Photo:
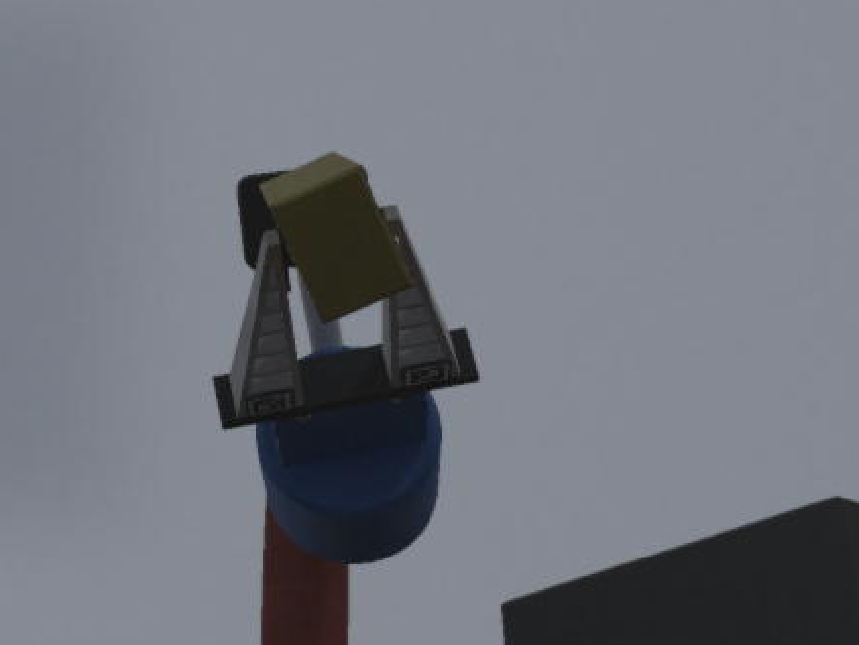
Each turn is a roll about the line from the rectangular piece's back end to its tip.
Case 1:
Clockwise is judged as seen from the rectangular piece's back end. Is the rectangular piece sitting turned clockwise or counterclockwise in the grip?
Clockwise
